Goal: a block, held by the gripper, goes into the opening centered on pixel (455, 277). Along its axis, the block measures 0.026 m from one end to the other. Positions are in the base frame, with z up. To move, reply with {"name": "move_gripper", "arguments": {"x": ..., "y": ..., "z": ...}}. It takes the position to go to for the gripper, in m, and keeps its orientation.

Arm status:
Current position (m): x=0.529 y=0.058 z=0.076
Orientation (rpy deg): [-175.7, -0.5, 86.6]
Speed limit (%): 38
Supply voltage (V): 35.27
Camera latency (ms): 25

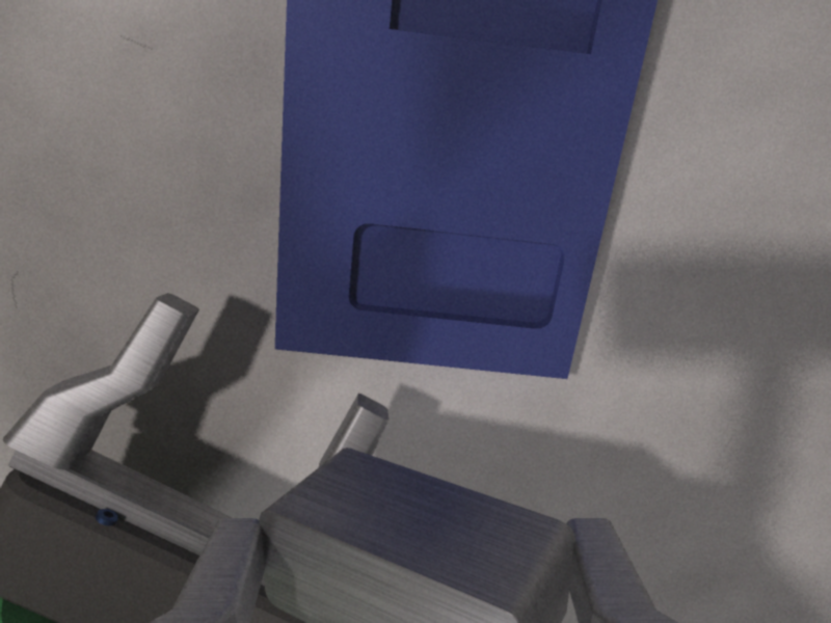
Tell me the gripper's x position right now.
0.529
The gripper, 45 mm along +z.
{"name": "move_gripper", "arguments": {"x": 0.529, "y": 0.058, "z": 0.121}}
